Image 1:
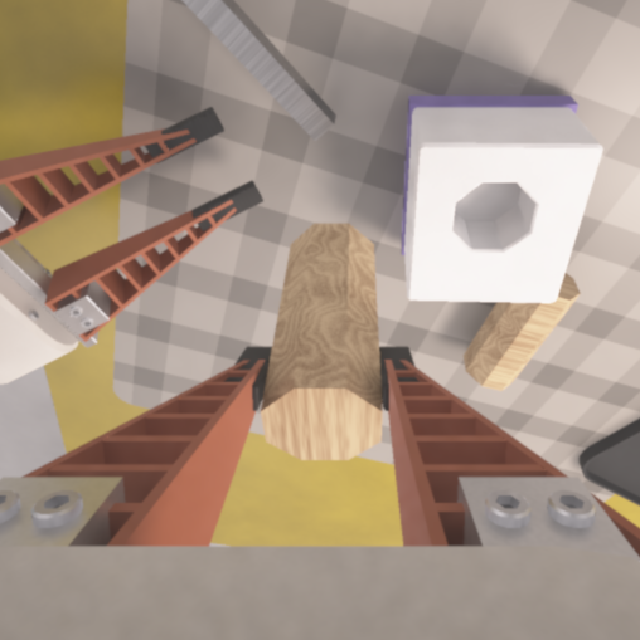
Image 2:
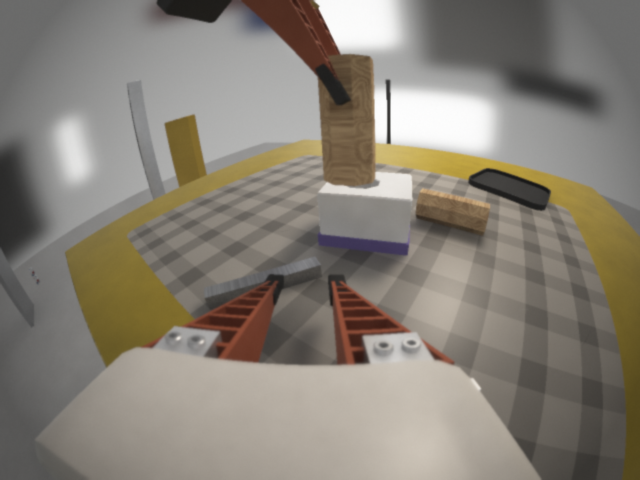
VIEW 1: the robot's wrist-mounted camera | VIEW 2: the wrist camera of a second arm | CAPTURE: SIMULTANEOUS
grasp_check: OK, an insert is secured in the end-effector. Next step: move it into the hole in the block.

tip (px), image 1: (332,258)
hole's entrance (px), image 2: (361,182)
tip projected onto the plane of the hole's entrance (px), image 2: (350,212)
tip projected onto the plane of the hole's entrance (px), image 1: (337,224)
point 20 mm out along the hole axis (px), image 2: (361,162)
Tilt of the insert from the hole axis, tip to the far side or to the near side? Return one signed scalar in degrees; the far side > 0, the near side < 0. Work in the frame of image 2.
-2.7
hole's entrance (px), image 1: (493,218)
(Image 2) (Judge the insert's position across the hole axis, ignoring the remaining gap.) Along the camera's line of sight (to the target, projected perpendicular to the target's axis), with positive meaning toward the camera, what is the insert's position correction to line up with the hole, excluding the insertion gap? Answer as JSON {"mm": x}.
{"mm": -67.9}
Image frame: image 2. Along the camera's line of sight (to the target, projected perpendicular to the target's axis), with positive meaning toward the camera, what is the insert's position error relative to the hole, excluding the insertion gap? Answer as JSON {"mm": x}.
{"mm": 67.9}
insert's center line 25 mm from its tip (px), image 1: (330,297)
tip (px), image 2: (349,178)
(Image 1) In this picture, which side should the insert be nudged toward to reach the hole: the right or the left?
It should be nudged toward the right.
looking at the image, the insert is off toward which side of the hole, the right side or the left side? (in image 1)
the left side
